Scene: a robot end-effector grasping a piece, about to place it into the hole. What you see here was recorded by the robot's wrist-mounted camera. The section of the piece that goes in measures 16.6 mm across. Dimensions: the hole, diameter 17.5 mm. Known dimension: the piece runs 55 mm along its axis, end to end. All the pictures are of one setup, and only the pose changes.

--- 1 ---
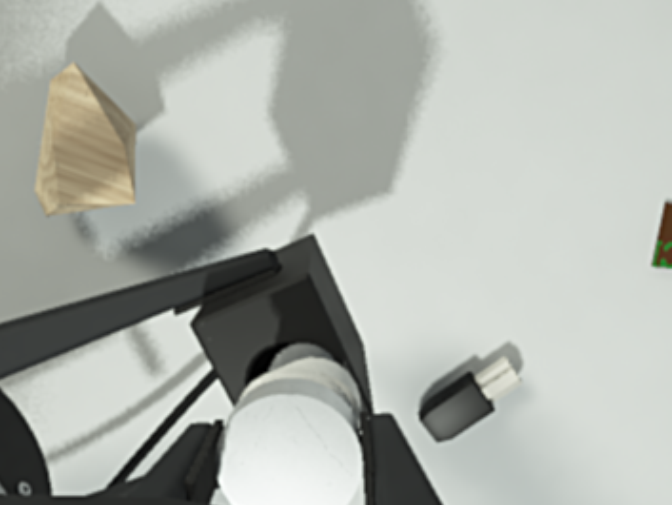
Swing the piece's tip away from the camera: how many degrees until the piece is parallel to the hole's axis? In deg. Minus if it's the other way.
-2.6
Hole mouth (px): (285, 381)
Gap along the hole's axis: 0.0016 m

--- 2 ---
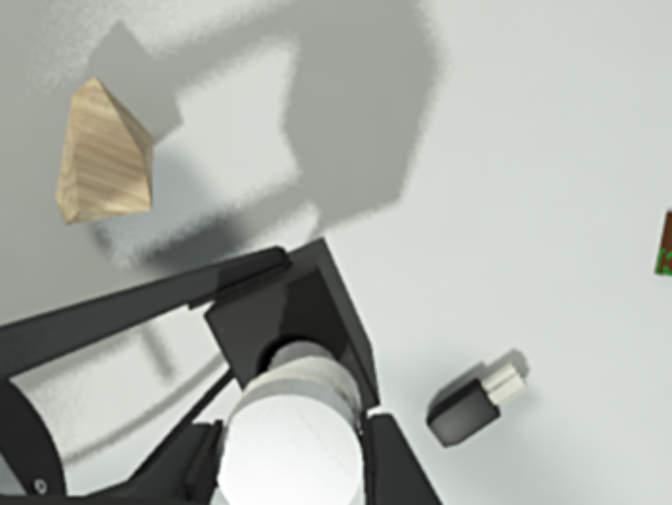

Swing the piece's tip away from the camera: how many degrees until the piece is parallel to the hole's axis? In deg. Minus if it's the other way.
0.0
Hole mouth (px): (295, 371)
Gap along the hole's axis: 0.0081 m

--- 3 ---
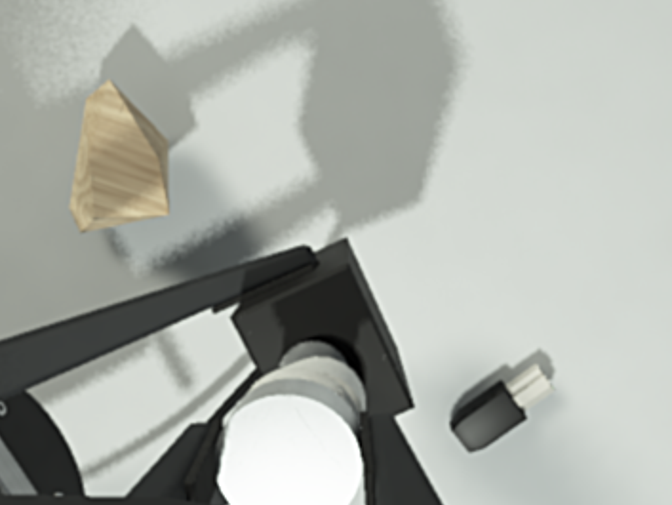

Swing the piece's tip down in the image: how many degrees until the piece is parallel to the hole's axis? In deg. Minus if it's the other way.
0.8
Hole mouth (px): (326, 374)

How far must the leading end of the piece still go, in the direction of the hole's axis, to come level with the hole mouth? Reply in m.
Unclear from nearly end-on: roughly 0.0000 to 0.0090 m. A side view would settle it.

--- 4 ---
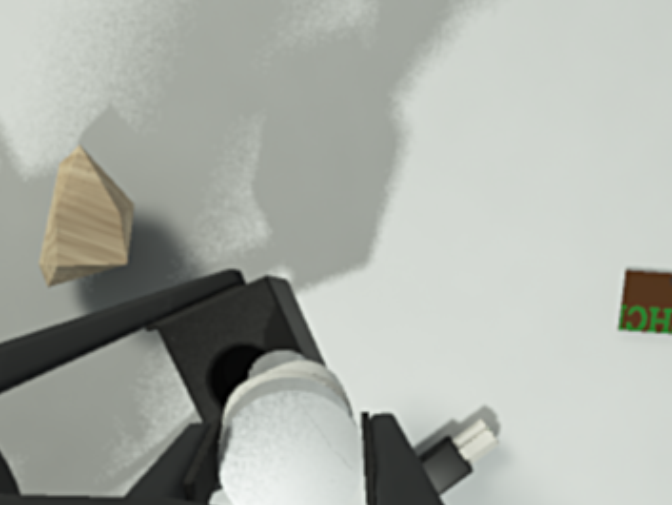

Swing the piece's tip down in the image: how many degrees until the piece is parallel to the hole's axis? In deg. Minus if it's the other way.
6.9
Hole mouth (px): (244, 380)

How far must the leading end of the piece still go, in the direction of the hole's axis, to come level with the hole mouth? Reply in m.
Unclear from nearly end-on: roughly 0.0000 to 0.0200 m. A side view would settle it.
